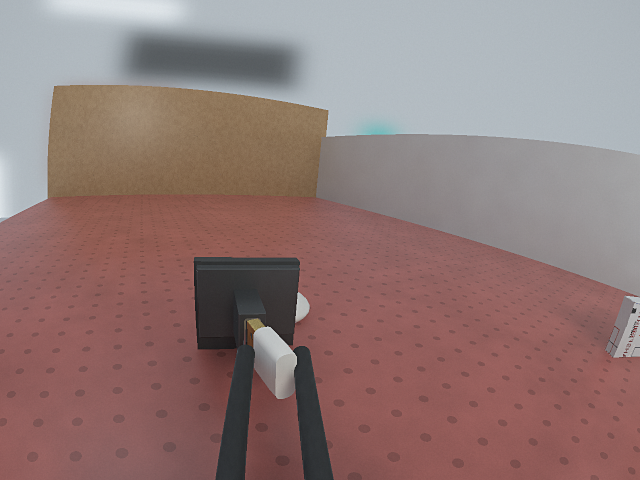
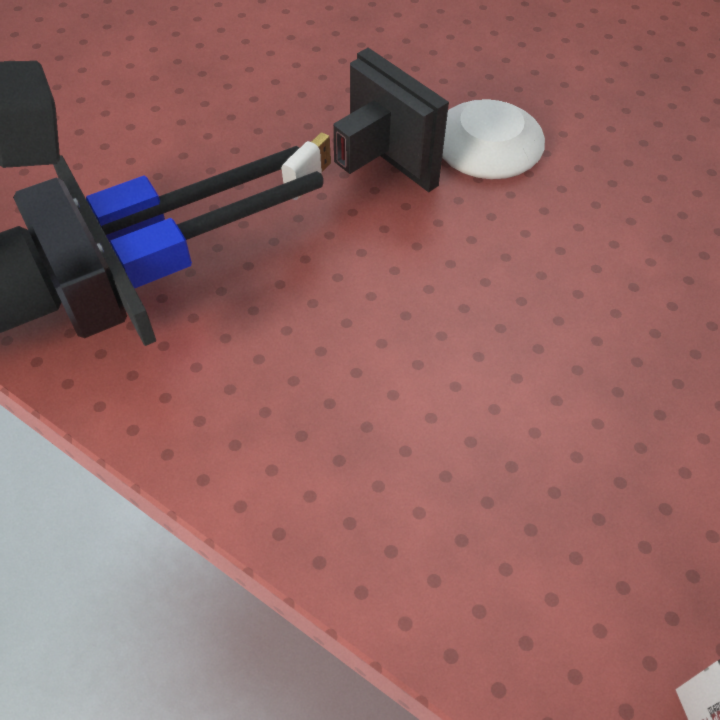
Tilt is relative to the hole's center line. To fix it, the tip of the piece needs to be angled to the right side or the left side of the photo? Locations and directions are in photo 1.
It needs to be angled to the right side.
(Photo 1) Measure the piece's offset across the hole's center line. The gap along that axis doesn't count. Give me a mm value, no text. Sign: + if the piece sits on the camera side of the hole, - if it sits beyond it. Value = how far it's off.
6
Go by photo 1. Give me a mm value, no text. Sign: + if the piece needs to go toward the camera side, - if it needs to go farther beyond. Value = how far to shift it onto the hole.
-6
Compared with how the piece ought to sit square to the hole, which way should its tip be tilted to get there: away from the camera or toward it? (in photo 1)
Away from the camera
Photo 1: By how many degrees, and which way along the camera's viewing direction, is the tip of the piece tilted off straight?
3° toward the camera
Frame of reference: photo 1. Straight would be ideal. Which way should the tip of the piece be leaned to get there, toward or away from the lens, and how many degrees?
Away from the lens, 3°
